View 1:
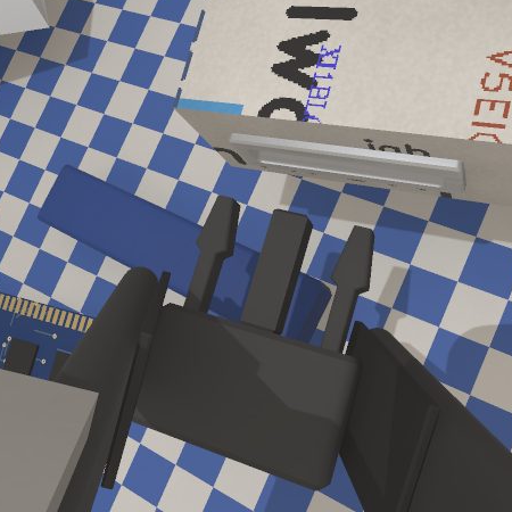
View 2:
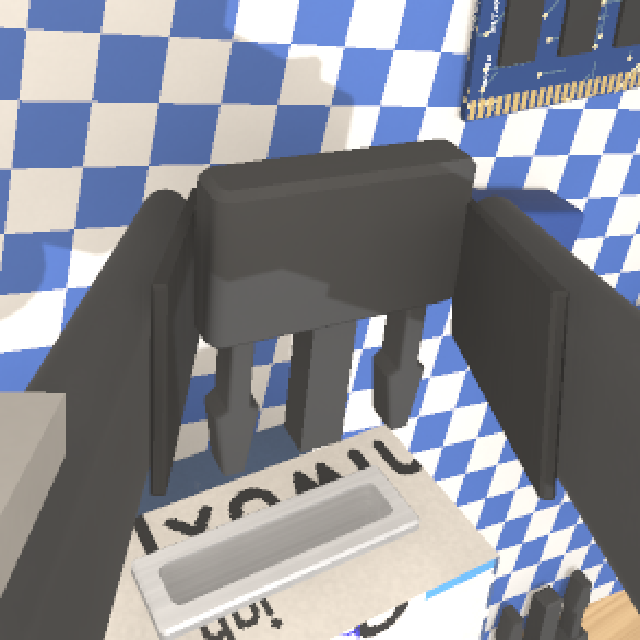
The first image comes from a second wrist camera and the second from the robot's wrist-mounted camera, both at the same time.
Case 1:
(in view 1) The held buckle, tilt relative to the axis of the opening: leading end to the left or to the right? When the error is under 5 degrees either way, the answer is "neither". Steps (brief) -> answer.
Leading end at (294, 215)
30 mm back along its center line: (243, 386)
If it were straight, that would be at (249, 388)
The difference has a component of 6.1 px to the left
At about 6.12 px/mm, that's 6.1 / 6.12 = 1.0 mm
Its back end leans asin(1.0 / 30) = 2° that way, so its leading end points to the right
Answer: neither

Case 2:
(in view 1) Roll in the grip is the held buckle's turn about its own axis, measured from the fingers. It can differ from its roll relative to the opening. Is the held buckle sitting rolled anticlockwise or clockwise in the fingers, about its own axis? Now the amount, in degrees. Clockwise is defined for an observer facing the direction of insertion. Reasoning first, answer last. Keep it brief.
Across its leading end, its midline runs from (221, 198) to (373, 233)
Square in the fingers, that would run from (218, 190) to (370, 239)
So it's rolled about 24° anticlockwise
Answer: Anticlockwise, 24 degrees

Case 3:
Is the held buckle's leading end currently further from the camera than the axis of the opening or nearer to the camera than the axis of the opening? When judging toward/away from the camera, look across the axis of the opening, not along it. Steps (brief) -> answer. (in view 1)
View 1: leading end at (294, 215), opening at (342, 167)
View 2: leading end at (312, 436), opening at (281, 538)
Let g be the gap along the axis, d the offset away from view 1's camera, and s the offset to the right in view 1
s ≈ -5.6 mm
In view 1 it looks 9.6 mm out along the axis: 0.95 g + 0.3 d + 0.01 s = 9.6
In view 2 it looks 12.6 mm out along the axis: 0.66 g + 0.73 d - 0.18 s = 12.6
Solving: g = 7.2 mm, d = 9.4 mm
Answer: Further

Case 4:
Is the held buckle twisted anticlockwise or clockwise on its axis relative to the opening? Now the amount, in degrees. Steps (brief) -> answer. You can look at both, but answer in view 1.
Across its leading end, its midline runs from (221, 198) to (373, 233)
Matched to the opening, that would run from (223, 200) to (373, 231)
So it's rolled about 4° clockwise
Answer: Clockwise, 4 degrees
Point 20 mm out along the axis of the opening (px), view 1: (311, 290)
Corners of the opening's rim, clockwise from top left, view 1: (245, 148), (443, 174), (446, 188), (257, 161)
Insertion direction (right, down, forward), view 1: [0.26, -0.95, 0.16]
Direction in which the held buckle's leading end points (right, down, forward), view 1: [0.29, -0.94, 0.15]
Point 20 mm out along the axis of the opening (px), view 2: (289, 415)
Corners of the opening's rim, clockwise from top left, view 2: (155, 567), (371, 480), (396, 512), (174, 608)
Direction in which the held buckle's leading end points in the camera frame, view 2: [-0.08, 0.92, 0.38]
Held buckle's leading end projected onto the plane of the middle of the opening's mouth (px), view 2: (309, 476)
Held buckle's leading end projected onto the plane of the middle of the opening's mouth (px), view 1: (304, 176)

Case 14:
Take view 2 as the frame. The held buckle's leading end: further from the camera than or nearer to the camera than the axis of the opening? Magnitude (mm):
Further, 10.7 mm

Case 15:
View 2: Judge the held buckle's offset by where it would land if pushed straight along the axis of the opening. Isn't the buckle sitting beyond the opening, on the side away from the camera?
Yes

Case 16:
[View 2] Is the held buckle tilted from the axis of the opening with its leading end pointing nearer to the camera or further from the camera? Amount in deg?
Nearer, 1 degree
